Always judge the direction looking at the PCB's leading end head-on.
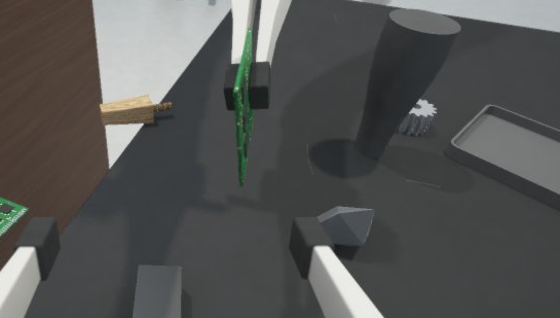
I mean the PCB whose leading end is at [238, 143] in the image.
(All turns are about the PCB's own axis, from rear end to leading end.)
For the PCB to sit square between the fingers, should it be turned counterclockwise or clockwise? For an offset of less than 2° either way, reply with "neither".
counterclockwise
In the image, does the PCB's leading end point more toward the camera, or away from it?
toward
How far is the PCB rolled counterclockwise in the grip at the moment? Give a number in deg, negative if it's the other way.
-2
